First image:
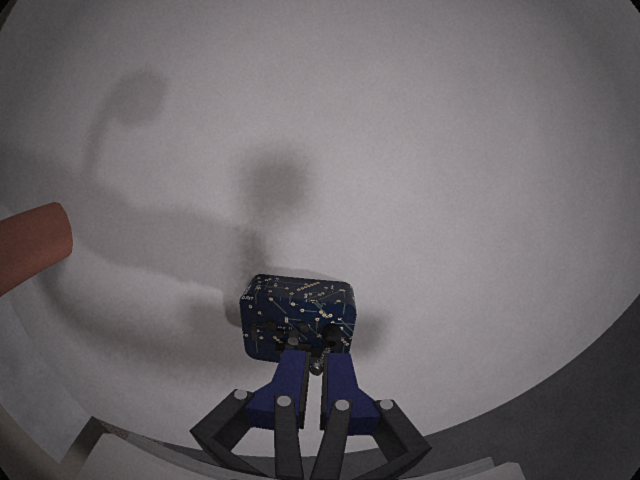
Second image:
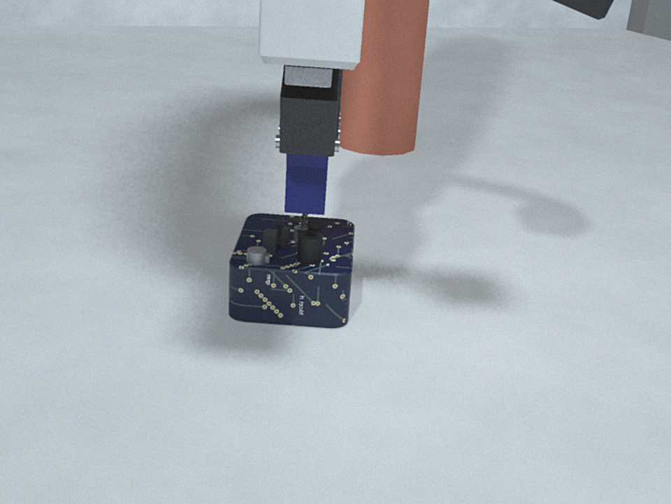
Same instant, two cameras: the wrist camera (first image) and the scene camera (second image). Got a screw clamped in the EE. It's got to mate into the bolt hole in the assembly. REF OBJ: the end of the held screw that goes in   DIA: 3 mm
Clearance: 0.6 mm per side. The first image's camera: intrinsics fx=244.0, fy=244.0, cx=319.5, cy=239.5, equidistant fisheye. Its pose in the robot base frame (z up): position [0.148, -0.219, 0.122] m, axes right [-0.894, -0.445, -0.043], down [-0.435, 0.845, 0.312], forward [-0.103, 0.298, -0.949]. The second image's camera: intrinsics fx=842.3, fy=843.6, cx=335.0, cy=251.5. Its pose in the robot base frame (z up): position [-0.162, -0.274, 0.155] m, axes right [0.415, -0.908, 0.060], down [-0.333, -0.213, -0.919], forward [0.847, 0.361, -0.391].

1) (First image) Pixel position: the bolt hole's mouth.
x=331, y=343
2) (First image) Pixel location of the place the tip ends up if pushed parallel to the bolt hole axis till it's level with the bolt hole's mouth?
x=327, y=347
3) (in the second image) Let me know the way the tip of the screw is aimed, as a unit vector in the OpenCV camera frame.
[-0.13, 0.99, 0.07]
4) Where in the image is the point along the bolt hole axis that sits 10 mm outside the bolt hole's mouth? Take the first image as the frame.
x=331, y=358
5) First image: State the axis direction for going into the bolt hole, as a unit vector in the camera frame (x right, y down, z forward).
[0.04, -0.31, 0.95]
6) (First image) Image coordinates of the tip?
x=327, y=350
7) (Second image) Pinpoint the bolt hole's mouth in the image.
x=310, y=234
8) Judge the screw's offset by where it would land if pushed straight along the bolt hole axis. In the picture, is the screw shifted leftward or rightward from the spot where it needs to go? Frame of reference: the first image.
It's shifted leftward.
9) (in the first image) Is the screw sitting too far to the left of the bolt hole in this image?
Yes
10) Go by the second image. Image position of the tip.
x=303, y=229
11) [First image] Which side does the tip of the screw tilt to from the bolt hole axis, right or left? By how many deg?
Right, 18 degrees
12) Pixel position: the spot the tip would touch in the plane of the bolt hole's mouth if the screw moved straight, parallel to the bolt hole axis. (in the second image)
x=302, y=232
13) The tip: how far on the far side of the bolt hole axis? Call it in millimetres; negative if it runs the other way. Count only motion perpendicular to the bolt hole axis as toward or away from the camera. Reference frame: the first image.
2.8
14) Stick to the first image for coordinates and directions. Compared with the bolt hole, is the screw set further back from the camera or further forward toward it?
Further back
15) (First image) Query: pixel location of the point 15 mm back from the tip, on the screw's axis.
x=316, y=369
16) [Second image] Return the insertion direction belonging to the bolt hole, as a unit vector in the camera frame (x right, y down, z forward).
[-0.06, 0.92, 0.39]
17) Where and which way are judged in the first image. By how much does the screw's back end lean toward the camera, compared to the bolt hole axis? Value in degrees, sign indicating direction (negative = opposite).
5
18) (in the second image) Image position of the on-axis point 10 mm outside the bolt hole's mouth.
x=311, y=210
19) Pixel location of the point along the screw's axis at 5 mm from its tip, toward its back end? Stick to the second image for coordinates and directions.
x=304, y=216
